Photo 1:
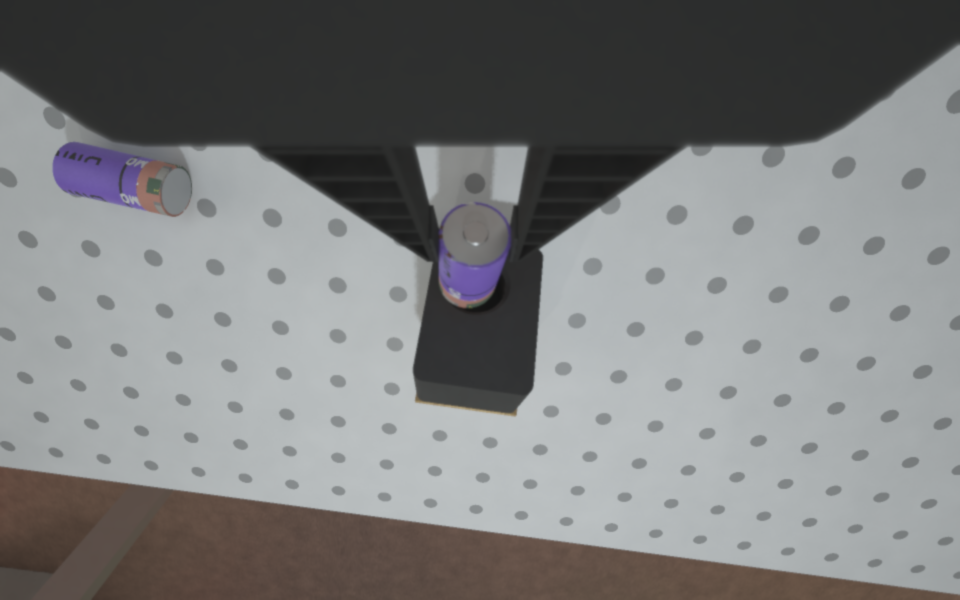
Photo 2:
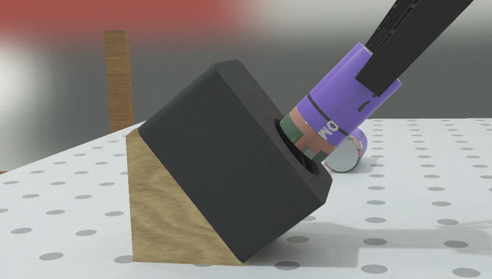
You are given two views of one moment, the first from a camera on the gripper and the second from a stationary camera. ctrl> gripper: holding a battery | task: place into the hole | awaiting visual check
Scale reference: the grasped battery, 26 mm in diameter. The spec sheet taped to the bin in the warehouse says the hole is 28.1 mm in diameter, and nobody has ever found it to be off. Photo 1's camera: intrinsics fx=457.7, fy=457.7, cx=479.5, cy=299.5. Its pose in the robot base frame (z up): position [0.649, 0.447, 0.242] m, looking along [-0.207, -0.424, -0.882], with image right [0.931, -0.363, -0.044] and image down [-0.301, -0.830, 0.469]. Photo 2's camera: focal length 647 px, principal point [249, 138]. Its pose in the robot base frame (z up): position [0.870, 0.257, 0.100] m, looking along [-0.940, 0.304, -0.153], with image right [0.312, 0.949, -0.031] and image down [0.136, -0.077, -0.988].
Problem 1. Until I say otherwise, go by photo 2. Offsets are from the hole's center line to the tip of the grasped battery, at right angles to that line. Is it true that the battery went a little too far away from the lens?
Yes
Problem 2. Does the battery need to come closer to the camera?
Yes.
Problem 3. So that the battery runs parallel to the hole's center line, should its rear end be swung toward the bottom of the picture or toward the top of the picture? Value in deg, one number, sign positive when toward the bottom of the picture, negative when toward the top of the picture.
7
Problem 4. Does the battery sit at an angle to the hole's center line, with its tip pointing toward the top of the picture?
no
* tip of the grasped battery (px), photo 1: [467, 280]
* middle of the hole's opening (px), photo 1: [476, 282]
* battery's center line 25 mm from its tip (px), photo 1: [470, 260]
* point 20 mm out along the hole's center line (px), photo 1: [479, 262]
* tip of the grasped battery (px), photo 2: [300, 142]
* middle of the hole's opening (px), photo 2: [296, 147]
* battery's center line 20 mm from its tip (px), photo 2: [331, 111]
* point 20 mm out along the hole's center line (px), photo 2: [332, 119]
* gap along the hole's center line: 1.6 mm
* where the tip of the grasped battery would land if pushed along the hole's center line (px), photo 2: [297, 144]
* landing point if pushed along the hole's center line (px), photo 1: [467, 282]
